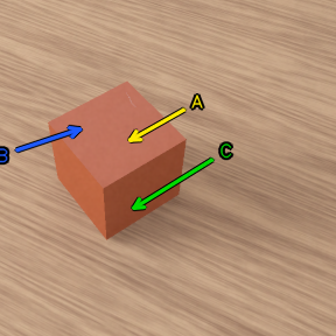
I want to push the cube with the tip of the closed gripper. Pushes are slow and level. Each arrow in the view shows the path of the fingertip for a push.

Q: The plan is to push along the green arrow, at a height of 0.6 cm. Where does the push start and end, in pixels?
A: From [211, 159] to [134, 208]

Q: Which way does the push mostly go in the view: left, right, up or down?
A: left

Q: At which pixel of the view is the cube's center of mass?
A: [116, 160]

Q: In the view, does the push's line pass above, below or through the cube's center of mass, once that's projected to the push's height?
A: Below it

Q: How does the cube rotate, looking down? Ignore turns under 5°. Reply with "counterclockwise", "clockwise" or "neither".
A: clockwise
